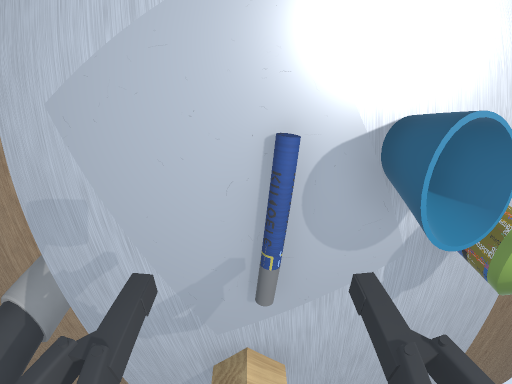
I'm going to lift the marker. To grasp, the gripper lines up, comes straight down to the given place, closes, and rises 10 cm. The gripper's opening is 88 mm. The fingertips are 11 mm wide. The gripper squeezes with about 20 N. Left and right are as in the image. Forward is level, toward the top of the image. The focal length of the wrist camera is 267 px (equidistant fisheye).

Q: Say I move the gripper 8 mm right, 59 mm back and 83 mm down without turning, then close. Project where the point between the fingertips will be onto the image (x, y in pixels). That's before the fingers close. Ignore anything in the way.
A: (263, 272)

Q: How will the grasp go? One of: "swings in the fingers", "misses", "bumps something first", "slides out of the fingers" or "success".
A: success
